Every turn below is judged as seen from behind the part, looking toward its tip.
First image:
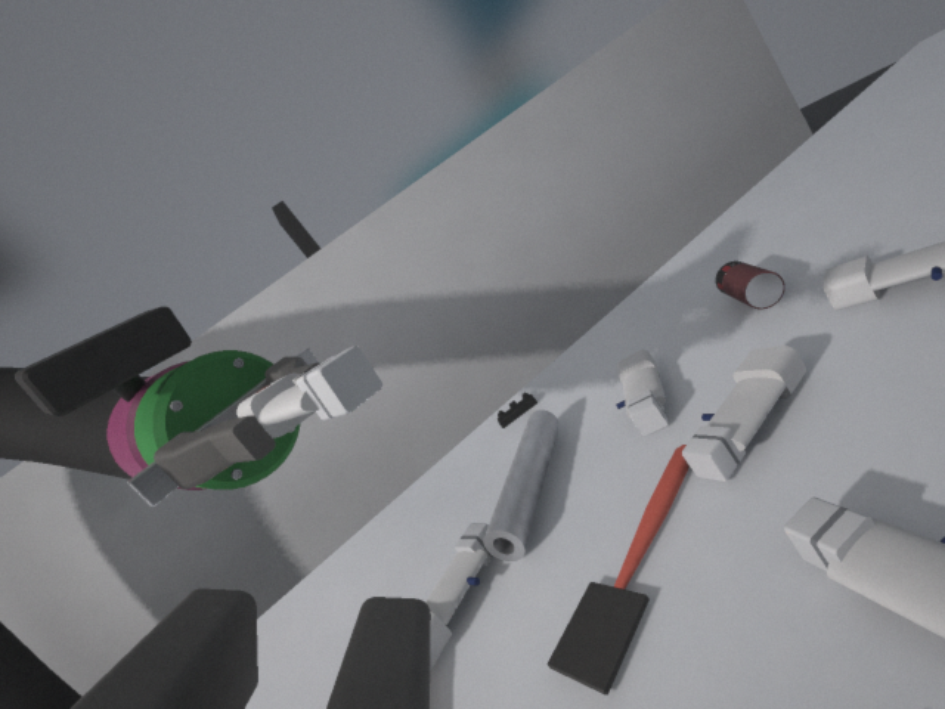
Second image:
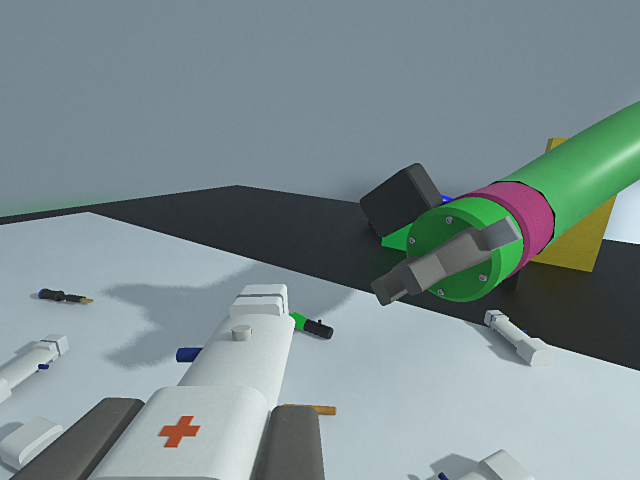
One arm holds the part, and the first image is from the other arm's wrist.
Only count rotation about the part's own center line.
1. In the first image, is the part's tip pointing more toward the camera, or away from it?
toward
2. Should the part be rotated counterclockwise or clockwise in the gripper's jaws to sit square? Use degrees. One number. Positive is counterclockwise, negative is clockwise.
-5
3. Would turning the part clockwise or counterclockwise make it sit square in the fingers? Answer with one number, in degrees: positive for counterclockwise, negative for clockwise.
-5
